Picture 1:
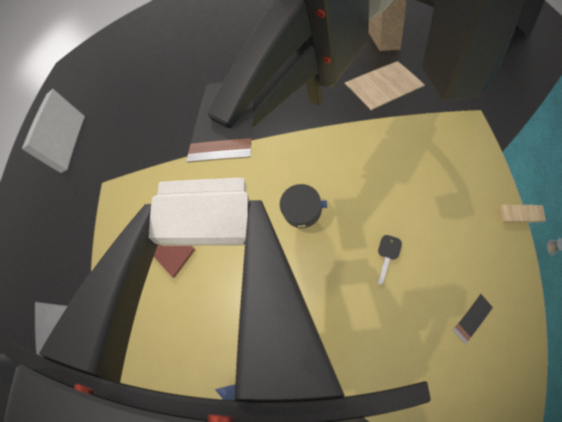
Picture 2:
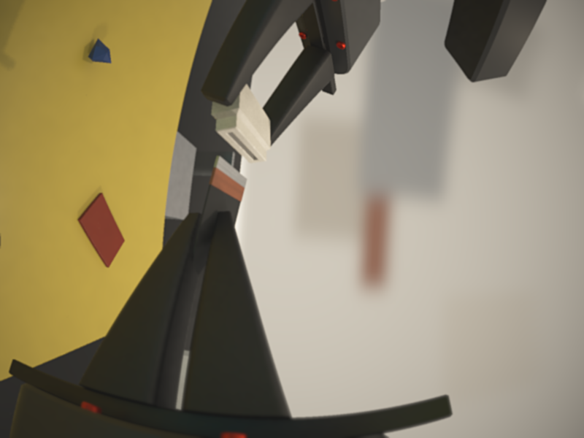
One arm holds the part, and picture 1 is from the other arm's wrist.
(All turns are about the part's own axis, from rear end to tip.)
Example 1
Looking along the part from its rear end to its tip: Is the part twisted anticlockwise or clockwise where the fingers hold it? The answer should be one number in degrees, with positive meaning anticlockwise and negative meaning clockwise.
11
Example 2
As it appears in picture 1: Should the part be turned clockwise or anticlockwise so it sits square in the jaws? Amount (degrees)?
11° anticlockwise
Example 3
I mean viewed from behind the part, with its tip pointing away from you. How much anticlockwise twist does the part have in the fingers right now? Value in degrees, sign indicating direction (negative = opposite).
11
